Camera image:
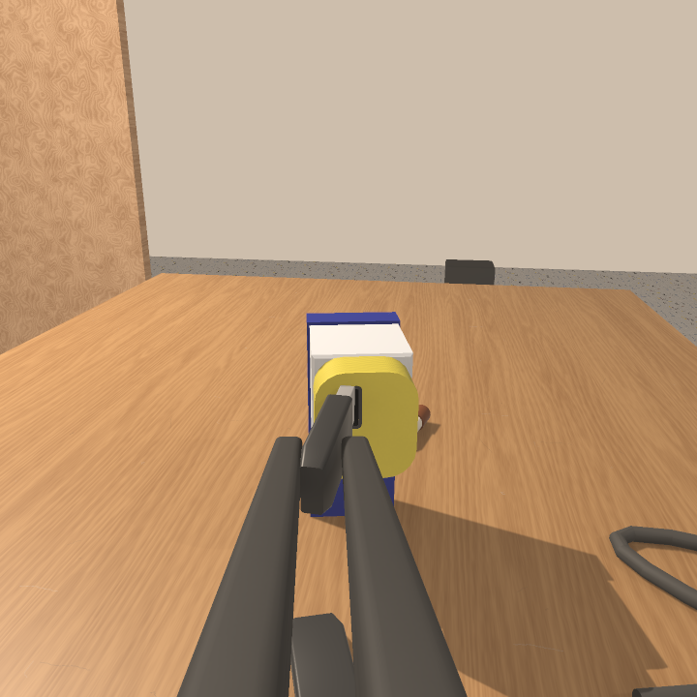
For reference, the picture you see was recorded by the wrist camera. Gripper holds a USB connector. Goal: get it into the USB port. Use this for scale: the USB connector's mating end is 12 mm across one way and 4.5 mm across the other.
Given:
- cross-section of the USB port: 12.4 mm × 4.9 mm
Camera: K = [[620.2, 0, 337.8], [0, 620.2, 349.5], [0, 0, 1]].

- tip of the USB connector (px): [347, 402]
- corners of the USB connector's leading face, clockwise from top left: [340, 384], [354, 385], [354, 420], [340, 419]
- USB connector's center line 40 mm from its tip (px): [317, 475]
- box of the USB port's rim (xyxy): [342, 389, 358, 426]
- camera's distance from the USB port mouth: 19.3 cm
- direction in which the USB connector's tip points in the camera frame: [0.20, -0.37, 0.91]
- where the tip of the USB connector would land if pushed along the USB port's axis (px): [347, 401]
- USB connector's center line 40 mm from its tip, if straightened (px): [359, 469]
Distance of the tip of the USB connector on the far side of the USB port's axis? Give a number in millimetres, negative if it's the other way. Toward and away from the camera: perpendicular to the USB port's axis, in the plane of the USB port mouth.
-2.3
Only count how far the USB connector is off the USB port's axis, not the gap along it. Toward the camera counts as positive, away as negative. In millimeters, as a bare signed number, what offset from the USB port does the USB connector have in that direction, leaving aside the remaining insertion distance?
2.3
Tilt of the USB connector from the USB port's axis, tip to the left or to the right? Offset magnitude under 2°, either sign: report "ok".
right
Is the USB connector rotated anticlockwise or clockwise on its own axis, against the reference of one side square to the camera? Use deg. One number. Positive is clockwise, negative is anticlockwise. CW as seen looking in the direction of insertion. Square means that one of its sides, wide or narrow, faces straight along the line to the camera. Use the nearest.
-19
